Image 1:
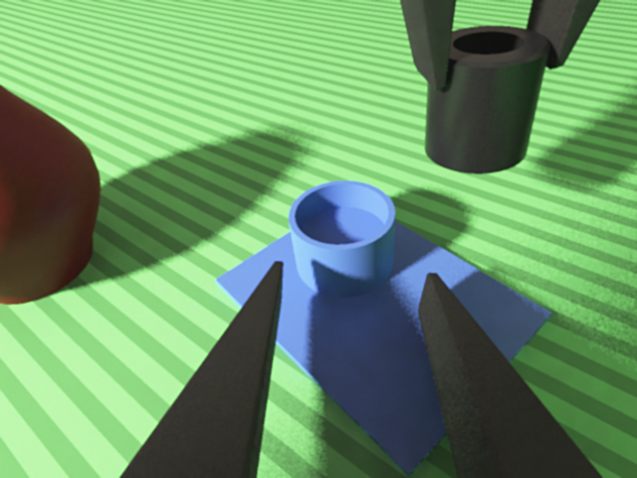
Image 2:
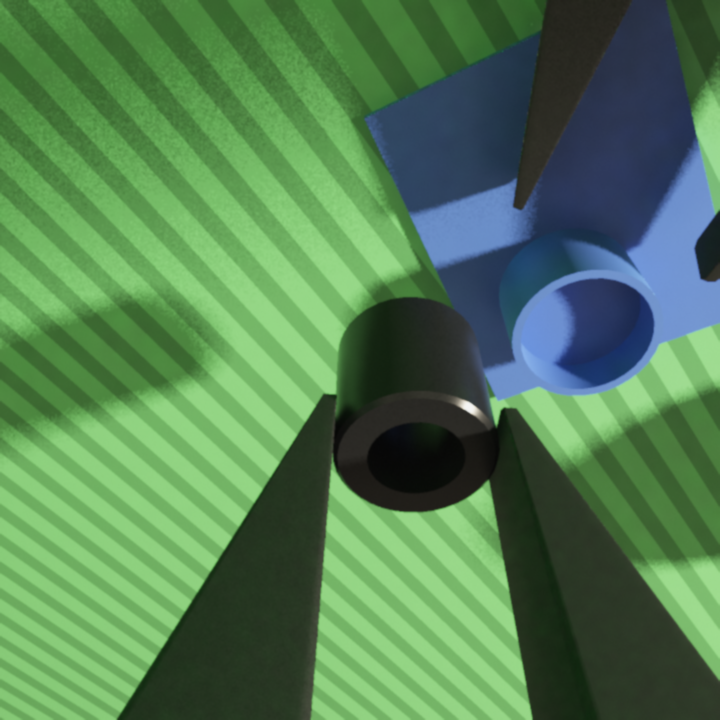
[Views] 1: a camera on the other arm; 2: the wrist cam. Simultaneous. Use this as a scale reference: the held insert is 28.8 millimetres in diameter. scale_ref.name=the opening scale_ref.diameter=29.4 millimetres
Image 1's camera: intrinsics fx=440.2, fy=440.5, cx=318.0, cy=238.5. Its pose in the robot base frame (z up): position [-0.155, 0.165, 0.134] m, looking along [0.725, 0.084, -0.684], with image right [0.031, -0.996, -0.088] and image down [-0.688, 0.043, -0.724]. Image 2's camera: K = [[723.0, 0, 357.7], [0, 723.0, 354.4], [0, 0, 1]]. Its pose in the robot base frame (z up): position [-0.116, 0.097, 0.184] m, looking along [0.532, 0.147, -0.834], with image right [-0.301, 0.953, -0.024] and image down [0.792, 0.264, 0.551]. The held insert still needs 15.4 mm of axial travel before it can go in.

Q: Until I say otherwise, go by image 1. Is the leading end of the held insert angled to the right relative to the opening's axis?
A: yes
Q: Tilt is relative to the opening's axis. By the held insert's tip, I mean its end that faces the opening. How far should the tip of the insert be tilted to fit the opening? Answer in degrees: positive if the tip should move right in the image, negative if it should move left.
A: -2°
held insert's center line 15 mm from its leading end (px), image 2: [411, 403]
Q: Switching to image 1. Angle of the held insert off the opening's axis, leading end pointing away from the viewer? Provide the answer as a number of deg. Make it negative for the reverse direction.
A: -2
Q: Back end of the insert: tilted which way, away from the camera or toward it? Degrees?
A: Away from the camera, 2°
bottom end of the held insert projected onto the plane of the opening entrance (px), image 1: [466, 189]
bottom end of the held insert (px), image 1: [474, 147]
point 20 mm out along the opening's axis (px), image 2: [610, 388]
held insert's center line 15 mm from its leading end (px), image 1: [480, 98]
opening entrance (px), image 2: [587, 336]
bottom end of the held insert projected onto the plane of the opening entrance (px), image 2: [405, 318]
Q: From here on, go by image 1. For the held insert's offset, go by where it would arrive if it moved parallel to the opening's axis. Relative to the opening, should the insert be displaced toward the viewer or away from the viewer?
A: Toward the viewer
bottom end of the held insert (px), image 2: [407, 356]
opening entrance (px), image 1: [341, 212]
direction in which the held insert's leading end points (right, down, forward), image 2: [0.01, -0.59, 0.81]
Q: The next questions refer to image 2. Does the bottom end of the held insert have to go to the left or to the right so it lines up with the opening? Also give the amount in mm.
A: 38 mm right
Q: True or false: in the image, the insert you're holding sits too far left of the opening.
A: True
